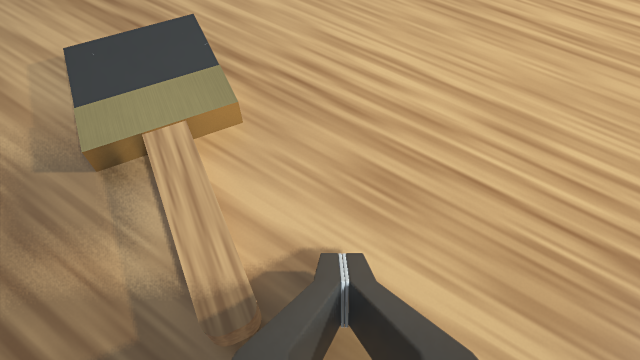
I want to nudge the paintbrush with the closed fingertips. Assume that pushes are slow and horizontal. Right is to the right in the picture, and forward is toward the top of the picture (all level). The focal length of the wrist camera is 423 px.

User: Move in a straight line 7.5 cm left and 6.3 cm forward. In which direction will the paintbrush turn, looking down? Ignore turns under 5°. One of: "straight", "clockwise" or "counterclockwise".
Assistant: clockwise

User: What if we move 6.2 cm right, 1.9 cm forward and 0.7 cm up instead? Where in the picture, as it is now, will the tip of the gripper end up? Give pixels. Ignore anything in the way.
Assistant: (519, 214)

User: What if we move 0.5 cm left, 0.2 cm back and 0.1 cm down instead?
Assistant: (325, 280)

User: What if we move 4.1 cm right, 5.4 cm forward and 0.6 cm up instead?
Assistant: (442, 137)
